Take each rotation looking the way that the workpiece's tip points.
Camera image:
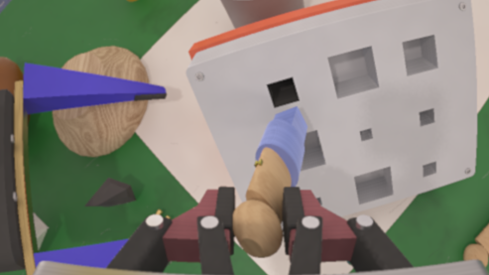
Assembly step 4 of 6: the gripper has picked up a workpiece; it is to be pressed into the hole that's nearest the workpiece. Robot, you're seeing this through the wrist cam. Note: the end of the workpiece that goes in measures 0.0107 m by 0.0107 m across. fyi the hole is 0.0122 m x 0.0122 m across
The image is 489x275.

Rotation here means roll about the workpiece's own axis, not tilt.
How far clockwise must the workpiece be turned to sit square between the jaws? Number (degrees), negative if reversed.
30

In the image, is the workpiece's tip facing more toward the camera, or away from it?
Away

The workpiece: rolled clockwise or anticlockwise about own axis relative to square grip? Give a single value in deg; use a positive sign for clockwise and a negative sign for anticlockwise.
-30
